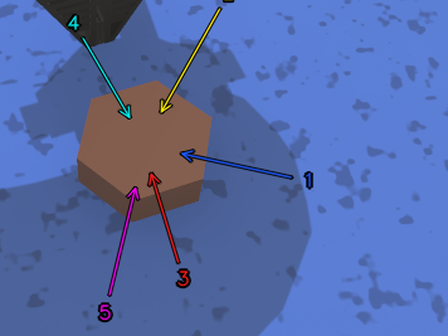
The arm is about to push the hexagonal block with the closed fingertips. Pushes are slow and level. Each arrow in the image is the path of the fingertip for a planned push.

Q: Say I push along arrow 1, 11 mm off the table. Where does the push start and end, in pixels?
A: From [291, 177] to [182, 153]

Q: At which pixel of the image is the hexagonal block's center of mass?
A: [144, 149]

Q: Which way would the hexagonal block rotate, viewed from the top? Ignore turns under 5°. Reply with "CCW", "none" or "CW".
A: none
